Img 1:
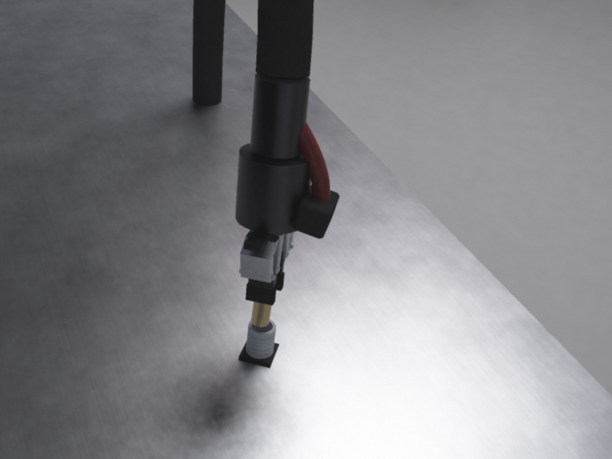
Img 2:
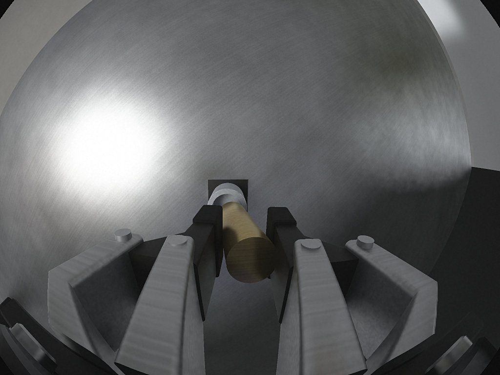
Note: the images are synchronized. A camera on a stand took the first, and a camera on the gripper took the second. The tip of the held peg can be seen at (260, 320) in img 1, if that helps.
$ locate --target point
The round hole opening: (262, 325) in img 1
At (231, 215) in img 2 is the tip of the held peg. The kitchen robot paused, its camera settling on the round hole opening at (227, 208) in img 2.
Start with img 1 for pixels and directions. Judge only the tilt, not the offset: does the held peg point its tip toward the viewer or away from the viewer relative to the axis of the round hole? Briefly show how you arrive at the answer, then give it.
Tip at (260, 320)
10 mm back along its center line: (261, 312)
If it were straight, that would be at (261, 311)
The difference has a component of 0.8 px toward the viewer
At about 0.72 px/mm, that's 0.8 / 0.72 = 1.1 mm
Its rear end leans asin(1.1 / 10) = 6° that way, so its tip points away from the viewer
=> away
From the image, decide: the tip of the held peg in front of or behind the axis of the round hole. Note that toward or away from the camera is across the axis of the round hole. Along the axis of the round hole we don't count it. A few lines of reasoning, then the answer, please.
Img 1: tip at (260, 320), round hole at (262, 325)
Img 2: tip at (231, 215), round hole at (227, 208)
Let g be the gap along the axis, d the offset away from img 1's camera, and s the offset to the right in img 1
s ≈ -2.4 mm
In img 1 it looks 3.9 mm out along the axis: 0.79 g + 0.62 d = 3.9
In img 2 it looks 3.0 mm across the axis (right is positive): -0.96 d - 0.28 s = 3.0
Solving: g = 6.8 mm, d = -2.4 mm
=> in front
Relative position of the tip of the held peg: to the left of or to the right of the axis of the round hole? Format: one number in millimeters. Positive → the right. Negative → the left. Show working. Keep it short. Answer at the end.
Tip at (260, 320), round hole at (262, 325)
Gap along the axis ≈ 6.8 mm
Pushed straight in, it lands at (259, 326)
Its miss has a component of 2.8 px to the left
Scale that way ≈ 1.16 px/mm
Offset = 2.8 / 1.16 = 2.4 mm
=> -2.4
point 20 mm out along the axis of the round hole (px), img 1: (264, 306)
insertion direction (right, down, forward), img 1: [-0.12, 0.86, 0.50]
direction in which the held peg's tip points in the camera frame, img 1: [-0.15, 0.79, 0.59]
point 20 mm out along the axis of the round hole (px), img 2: (226, 219)
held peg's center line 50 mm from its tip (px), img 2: (249, 254)
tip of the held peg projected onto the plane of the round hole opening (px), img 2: (231, 211)
